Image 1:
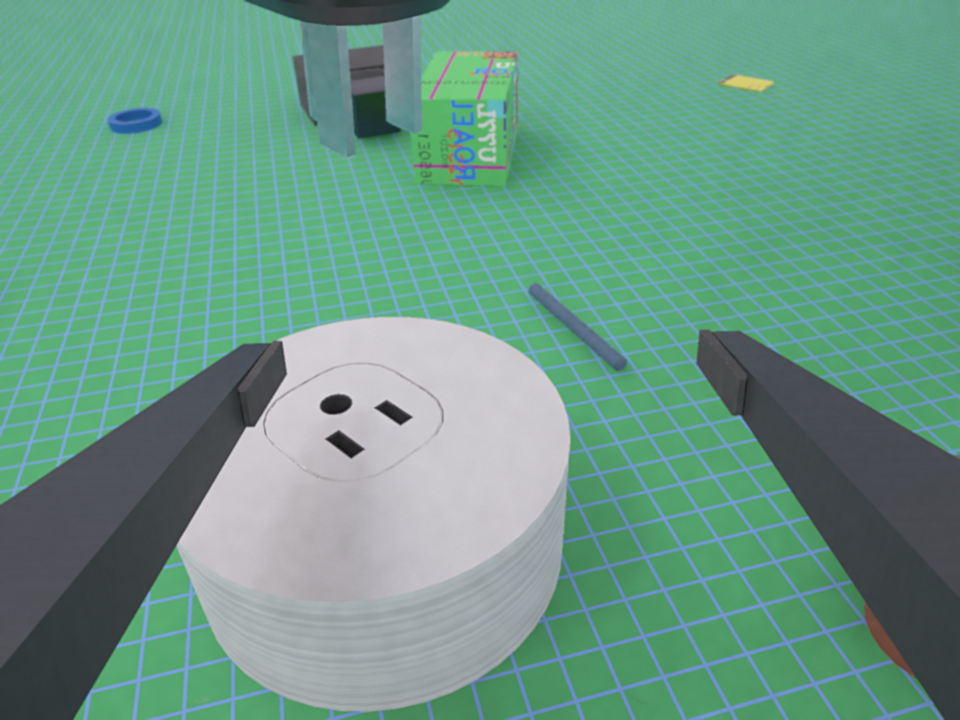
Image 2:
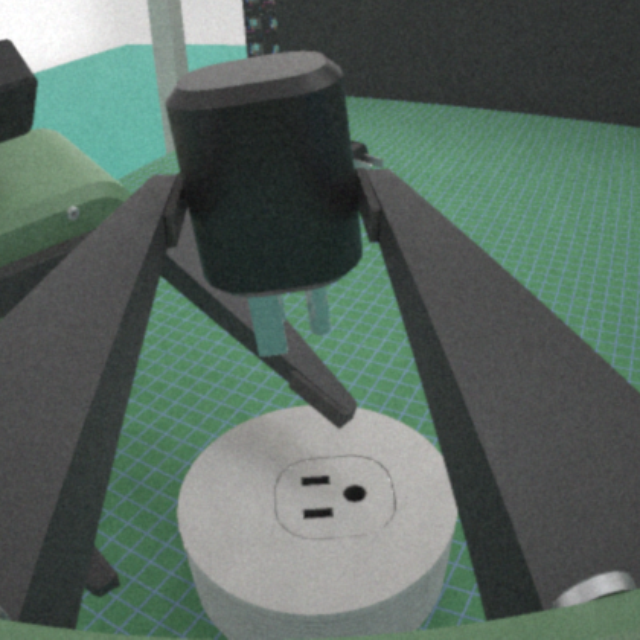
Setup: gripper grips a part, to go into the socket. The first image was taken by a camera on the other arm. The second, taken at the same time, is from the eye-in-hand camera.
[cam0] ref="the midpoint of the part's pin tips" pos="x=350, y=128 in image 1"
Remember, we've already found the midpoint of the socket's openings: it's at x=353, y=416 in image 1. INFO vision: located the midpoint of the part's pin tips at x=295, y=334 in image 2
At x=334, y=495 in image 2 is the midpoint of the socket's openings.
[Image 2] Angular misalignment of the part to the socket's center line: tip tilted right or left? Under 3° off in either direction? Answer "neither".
right
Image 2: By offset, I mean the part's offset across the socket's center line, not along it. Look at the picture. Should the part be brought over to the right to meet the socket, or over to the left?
right
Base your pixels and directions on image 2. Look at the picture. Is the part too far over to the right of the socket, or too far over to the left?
left
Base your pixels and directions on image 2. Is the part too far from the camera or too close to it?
Too close to the camera, by 2.8 mm.
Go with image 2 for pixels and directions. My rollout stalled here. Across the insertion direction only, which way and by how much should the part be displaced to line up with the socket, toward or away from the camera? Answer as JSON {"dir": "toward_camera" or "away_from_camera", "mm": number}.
{"dir": "away_from_camera", "mm": 2.8}
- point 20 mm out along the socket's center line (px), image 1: x=340, y=337
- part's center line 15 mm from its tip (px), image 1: x=341, y=23
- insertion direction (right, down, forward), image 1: [0.02, 0.80, 0.60]
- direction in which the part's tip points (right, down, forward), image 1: [-0.04, 0.77, 0.64]
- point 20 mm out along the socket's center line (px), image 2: x=333, y=448
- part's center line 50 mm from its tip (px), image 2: x=260, y=125
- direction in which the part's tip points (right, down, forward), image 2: [0.16, 0.91, 0.39]
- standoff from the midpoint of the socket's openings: 60.9 mm
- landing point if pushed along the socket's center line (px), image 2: x=306, y=503
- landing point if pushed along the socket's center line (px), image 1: x=389, y=428
